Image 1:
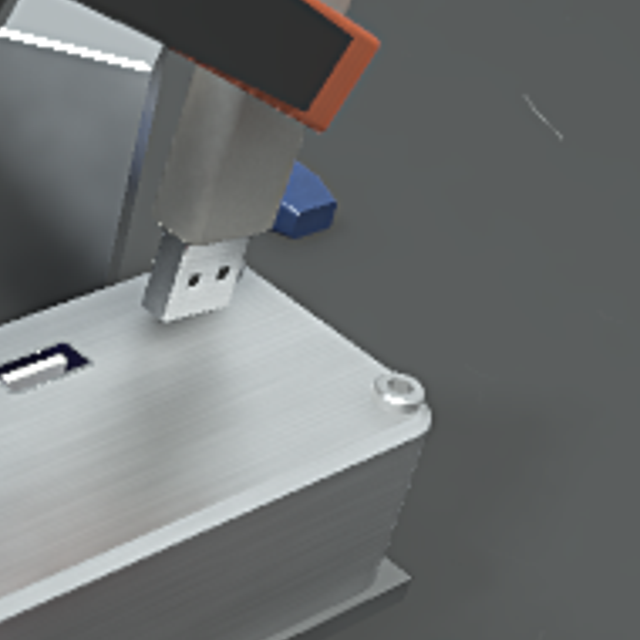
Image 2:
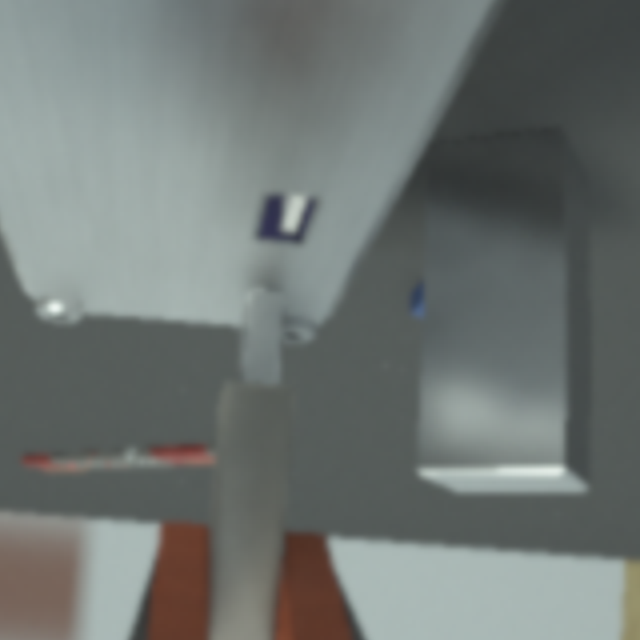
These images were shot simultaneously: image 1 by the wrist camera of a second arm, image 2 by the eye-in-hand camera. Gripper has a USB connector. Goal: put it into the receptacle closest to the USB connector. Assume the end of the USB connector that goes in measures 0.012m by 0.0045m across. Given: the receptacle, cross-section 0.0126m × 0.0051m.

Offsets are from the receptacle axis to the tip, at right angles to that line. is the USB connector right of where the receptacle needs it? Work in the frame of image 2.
no

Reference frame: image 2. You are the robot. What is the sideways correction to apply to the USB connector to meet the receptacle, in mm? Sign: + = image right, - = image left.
+1.7 mm

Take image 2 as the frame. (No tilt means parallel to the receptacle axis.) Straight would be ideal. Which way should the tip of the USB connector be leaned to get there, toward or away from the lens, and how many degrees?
Away from the lens, 6°

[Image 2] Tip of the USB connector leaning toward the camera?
Yes

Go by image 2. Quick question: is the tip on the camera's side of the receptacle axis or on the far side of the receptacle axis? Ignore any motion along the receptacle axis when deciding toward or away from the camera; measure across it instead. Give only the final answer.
Far side
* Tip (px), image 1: (183, 306)
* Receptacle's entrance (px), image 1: (39, 366)
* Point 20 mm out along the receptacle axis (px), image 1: (67, 225)
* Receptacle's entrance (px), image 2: (285, 219)
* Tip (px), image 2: (264, 299)
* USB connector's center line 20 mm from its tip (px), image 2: (251, 453)
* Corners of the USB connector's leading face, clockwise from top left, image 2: (250, 287), (286, 290), (276, 310), (243, 306)
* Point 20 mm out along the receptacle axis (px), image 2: (271, 402)
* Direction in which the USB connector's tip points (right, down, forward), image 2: [0.08, -1.00, 0.00]
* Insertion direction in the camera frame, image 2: [0.07, -0.99, 0.11]
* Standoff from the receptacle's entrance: 0.8 mm
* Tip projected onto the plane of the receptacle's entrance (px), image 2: (264, 293)
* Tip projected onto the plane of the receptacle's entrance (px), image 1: (182, 311)

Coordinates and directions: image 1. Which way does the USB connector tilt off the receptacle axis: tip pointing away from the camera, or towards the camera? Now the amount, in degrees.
5° towards

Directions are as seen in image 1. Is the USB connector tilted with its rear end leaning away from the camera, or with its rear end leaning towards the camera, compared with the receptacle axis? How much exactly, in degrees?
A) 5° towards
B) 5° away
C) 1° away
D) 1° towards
B
